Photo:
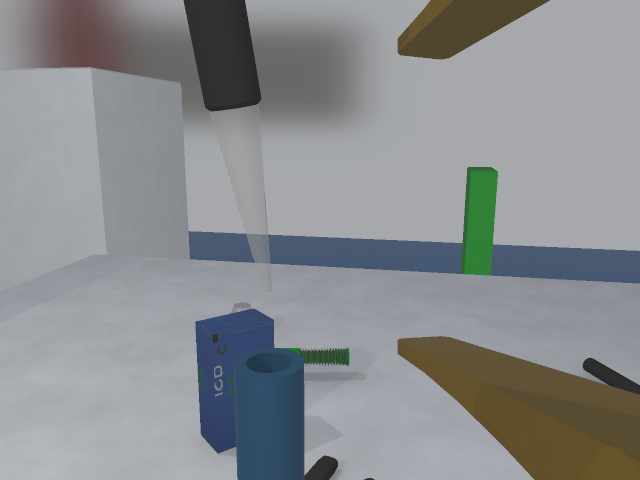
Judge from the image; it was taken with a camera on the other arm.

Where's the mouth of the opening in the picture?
x=269, y=362
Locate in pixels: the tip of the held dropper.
x=267, y=290
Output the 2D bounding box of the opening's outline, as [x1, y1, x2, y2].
[245, 352, 292, 372]
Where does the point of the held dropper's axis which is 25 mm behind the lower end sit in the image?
x=250, y=195
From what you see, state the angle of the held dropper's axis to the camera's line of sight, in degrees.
67
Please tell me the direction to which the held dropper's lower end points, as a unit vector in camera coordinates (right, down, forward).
[0.14, 0.94, 0.31]
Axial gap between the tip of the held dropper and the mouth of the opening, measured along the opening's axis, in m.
0.0209 m
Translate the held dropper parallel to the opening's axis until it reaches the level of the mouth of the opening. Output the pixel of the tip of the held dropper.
x=269, y=367
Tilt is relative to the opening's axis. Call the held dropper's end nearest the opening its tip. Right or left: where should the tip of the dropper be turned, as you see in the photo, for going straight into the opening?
left
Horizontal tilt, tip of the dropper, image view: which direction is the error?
Right
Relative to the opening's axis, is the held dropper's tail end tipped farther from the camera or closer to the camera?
Closer
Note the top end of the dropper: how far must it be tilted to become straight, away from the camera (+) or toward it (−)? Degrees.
5°
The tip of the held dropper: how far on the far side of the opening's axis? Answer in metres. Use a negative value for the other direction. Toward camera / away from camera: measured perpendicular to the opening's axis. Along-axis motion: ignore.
-0.0029
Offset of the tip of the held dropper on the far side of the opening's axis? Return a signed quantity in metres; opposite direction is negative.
-0.0029
